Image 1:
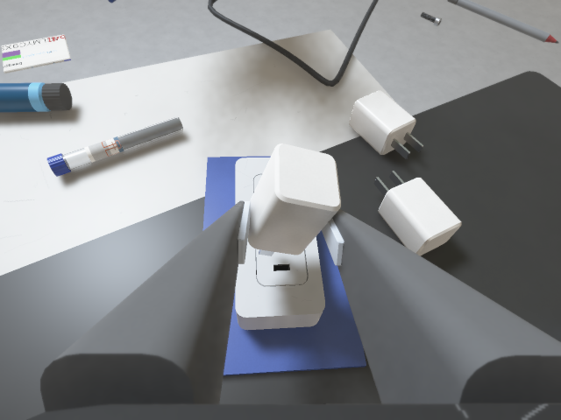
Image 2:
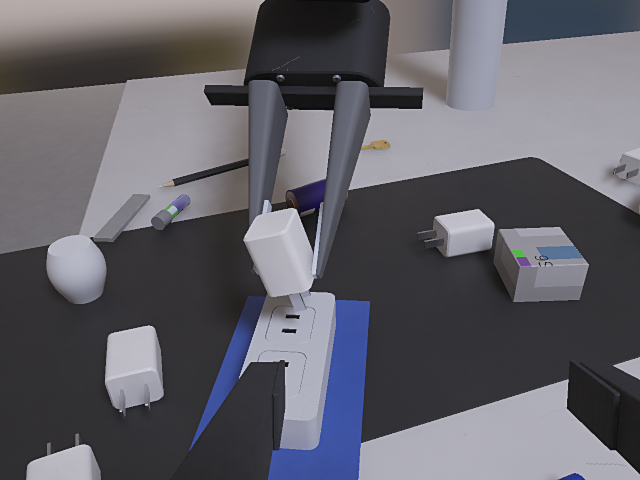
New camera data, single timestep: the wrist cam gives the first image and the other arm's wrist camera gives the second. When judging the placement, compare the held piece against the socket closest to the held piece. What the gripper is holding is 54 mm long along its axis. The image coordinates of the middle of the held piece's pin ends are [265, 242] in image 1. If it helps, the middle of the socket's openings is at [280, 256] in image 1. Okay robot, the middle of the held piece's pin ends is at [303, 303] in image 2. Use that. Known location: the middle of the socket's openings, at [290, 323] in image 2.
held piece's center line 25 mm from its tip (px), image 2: [288, 267]

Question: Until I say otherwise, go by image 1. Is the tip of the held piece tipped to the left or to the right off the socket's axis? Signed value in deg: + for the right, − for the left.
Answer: -16

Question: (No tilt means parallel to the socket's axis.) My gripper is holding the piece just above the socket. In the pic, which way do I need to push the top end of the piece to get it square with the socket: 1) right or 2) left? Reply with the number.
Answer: 2
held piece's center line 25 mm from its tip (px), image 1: [282, 215]

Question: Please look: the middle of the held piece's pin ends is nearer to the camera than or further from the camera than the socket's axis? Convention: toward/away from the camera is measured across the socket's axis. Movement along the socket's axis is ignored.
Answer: nearer
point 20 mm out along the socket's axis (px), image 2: [288, 296]
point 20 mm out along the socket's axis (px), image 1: [283, 237]
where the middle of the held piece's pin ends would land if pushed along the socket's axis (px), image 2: [305, 324]
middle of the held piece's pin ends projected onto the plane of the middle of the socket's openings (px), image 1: [264, 256]

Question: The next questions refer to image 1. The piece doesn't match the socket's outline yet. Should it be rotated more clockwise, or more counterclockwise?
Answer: It should be rotated more counterclockwise.
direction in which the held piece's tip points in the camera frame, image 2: [0.31, 0.83, 0.46]

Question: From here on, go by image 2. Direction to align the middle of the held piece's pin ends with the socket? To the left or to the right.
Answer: left

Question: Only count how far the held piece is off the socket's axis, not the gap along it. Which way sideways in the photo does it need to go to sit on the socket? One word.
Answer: left

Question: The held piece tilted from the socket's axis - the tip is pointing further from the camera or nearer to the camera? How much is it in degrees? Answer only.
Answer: nearer, 4°

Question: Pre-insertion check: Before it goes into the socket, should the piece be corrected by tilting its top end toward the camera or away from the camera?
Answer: Its top end should be tilted 4° toward the camera.
